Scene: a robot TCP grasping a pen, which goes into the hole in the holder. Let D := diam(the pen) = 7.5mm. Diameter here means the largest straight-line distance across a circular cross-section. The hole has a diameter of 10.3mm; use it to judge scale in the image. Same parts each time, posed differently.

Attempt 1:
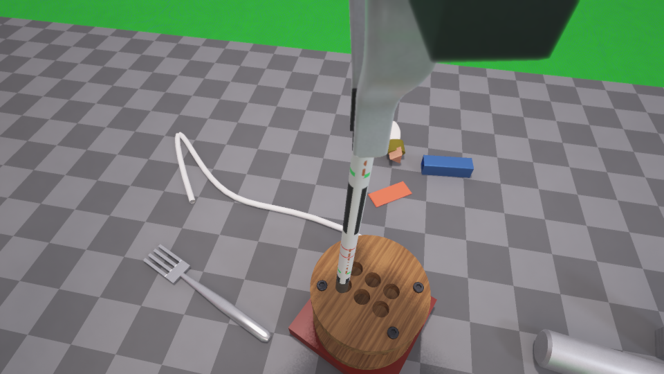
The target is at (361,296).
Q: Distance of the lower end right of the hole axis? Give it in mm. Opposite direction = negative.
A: -13
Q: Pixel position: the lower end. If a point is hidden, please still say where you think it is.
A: (341,287)
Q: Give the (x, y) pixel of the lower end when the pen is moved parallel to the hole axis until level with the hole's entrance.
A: (341,296)

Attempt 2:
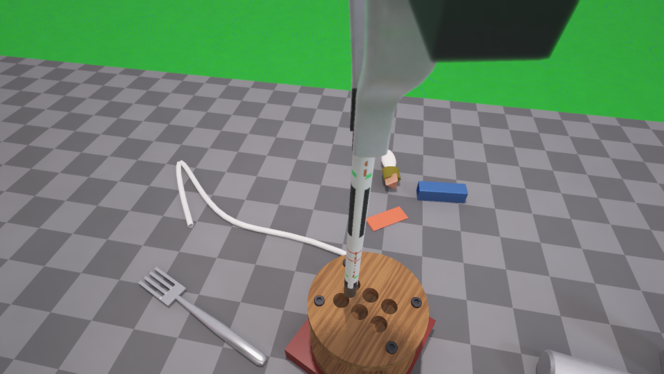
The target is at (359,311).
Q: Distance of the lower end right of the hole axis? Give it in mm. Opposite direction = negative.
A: -7
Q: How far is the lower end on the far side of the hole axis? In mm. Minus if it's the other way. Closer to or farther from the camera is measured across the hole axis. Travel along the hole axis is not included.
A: 3
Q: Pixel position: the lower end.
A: (349,292)
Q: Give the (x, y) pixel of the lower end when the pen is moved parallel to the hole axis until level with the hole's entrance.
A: (348,306)
